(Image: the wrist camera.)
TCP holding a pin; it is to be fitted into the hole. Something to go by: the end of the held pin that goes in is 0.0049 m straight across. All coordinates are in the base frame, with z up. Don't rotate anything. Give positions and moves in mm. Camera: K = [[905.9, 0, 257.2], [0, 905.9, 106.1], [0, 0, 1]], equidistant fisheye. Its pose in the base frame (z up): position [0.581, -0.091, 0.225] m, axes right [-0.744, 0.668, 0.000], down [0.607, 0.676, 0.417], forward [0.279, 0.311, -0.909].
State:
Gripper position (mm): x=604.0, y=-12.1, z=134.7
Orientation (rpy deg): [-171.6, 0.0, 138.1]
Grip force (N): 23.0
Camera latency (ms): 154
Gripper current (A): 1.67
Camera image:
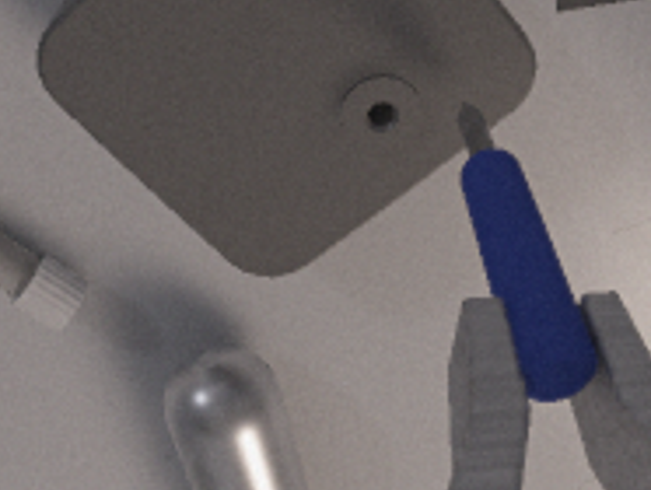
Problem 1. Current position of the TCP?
x=604.0, y=-12.1, z=134.7
